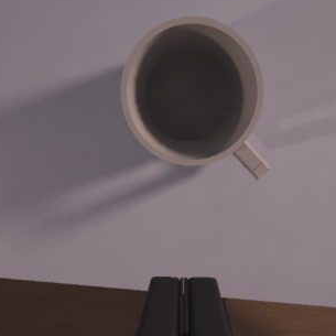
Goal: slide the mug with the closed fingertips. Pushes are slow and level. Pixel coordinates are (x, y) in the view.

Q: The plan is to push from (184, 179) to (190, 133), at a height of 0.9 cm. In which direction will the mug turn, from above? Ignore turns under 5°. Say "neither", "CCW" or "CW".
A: neither
